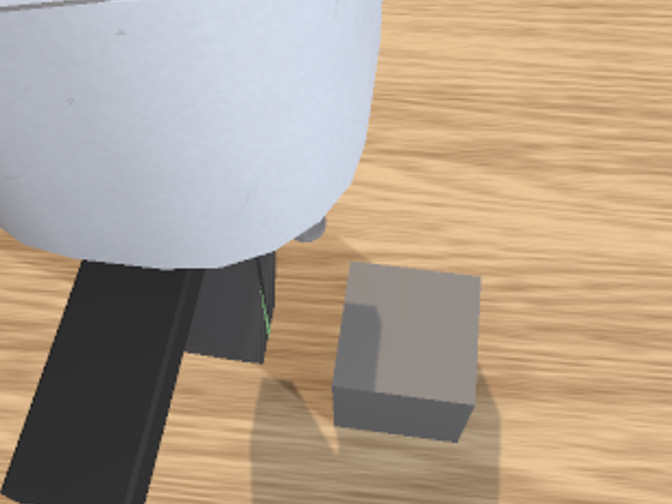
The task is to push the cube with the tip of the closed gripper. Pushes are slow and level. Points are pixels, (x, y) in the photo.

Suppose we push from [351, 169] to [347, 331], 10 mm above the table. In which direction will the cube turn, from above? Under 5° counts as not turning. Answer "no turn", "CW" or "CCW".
CCW
